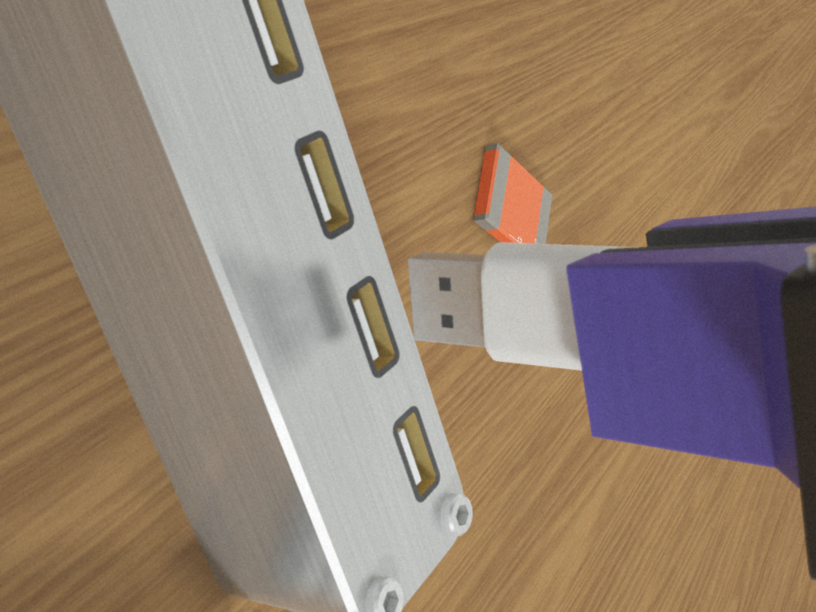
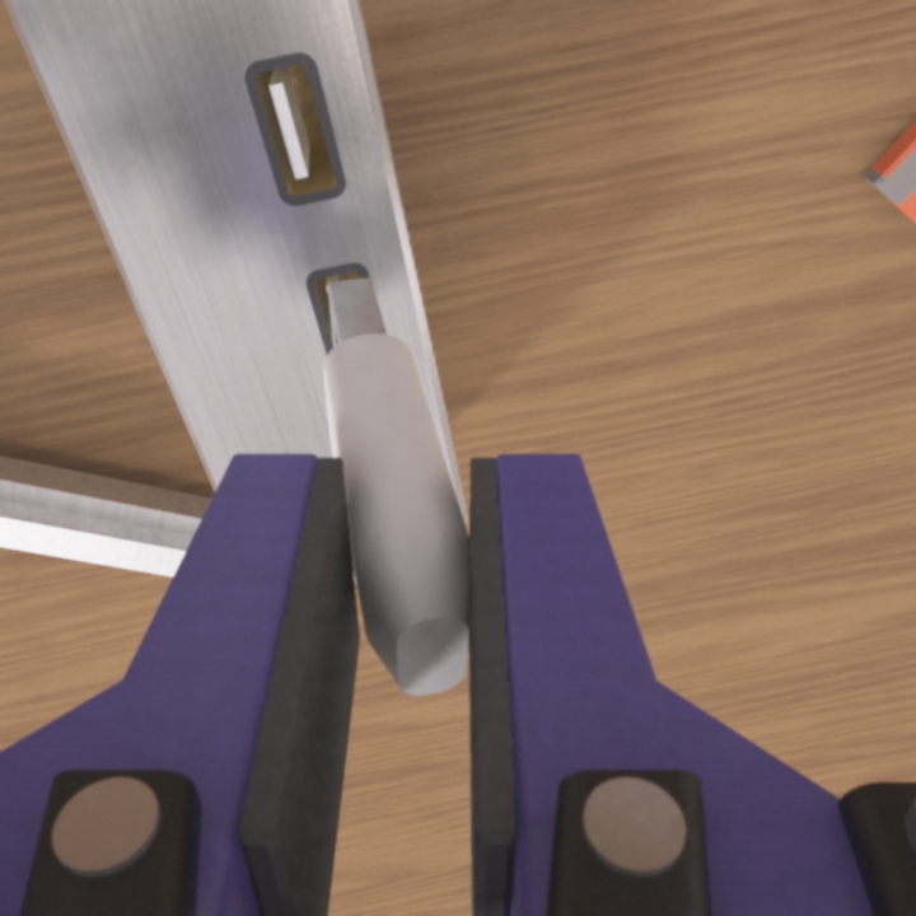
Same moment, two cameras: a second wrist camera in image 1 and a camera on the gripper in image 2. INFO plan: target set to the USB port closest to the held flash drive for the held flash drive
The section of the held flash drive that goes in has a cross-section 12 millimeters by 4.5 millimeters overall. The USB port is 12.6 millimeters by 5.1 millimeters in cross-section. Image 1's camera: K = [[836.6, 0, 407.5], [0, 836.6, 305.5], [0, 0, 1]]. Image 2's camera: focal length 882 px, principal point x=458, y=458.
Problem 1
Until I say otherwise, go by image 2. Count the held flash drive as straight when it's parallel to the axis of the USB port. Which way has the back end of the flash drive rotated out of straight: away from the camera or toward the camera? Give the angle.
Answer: Away from the camera, 8.5°
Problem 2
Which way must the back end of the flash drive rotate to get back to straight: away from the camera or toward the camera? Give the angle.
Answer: Toward the camera, 8.5°
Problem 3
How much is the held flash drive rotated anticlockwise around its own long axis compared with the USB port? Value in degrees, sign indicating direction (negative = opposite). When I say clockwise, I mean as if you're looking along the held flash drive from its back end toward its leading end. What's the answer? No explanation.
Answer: -9.7
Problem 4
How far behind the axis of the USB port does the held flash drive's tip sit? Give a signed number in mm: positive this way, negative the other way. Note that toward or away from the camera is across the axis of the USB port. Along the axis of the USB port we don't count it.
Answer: -4
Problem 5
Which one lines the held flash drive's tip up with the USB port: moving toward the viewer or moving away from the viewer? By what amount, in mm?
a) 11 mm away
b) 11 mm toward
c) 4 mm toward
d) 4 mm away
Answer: d
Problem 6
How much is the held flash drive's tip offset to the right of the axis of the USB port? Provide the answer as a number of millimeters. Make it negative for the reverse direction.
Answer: 0
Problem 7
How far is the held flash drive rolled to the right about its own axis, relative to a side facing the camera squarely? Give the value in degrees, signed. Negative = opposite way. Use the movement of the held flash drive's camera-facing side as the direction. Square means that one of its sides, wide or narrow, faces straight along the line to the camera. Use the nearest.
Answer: +7.8
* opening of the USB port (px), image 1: x=373, y=327
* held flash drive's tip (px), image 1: x=417, y=296
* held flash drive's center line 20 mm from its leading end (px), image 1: x=551, y=305
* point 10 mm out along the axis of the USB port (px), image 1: x=427, y=324
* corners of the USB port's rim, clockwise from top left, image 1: x=350, y=295, x=370, y=281, x=395, y=356, x=376, y=372
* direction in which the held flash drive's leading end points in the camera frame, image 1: [-0.87, -0.07, 0.49]
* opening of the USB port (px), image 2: x=349, y=324
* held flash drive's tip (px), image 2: x=352, y=326
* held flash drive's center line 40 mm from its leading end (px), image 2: x=426, y=634
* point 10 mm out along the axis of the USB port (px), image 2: x=351, y=366
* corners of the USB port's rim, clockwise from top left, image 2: x=314, y=279, x=358, y=270, x=382, y=365, x=341, y=373
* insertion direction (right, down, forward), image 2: [-0.12, -0.58, 0.81]
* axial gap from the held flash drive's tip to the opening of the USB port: 9 mm
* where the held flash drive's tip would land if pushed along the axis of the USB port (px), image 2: x=351, y=291
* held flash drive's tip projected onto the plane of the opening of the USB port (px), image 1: x=370, y=299
